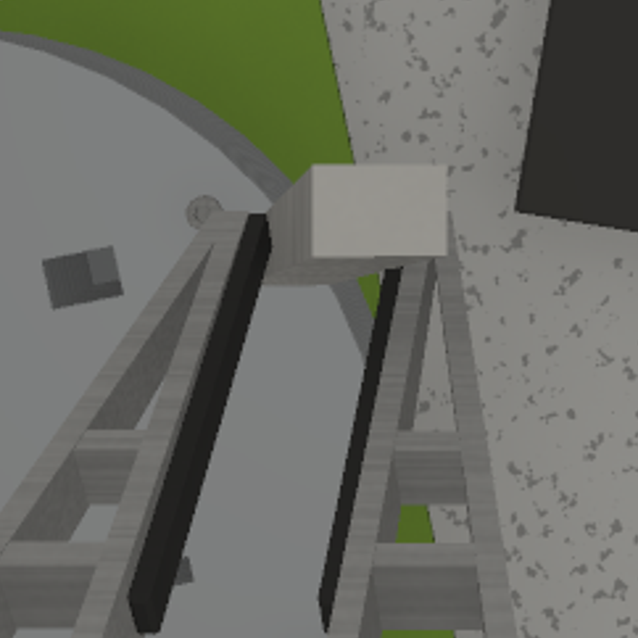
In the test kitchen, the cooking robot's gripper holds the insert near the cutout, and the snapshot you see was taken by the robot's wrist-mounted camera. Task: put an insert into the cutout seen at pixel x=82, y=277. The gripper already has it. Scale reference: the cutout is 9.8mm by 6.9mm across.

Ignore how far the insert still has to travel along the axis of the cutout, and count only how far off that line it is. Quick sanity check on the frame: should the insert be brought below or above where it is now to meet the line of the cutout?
Below
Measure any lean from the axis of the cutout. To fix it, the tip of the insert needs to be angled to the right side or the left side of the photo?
It needs to be angled to the right side.
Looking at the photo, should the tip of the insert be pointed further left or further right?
It should be pointed further right.
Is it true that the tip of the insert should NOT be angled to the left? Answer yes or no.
yes
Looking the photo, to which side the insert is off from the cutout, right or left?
Right
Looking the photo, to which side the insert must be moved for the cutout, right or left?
Left
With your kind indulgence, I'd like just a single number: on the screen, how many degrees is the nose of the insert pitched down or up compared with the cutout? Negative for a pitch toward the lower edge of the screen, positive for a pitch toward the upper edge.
-10°
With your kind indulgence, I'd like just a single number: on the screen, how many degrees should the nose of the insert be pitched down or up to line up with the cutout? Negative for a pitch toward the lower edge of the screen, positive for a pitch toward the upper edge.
+10°
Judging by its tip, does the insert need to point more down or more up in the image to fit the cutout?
up
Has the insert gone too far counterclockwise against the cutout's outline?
No
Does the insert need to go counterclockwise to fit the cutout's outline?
Yes
